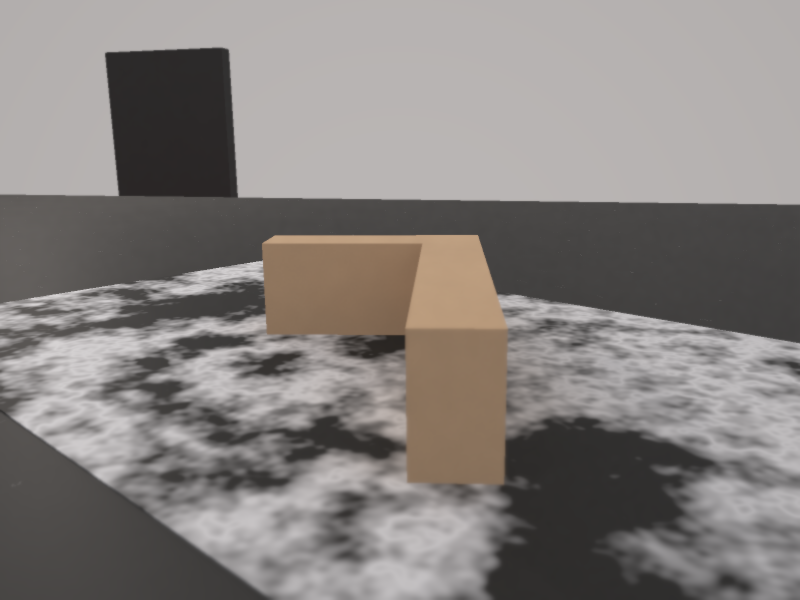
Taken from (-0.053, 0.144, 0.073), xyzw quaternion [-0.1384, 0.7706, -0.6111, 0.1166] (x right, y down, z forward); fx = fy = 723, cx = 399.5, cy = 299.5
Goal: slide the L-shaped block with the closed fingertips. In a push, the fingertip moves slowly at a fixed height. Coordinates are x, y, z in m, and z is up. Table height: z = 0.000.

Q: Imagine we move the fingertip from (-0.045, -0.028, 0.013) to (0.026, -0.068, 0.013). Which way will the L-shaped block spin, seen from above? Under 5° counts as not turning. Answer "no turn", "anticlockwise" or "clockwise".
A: clockwise
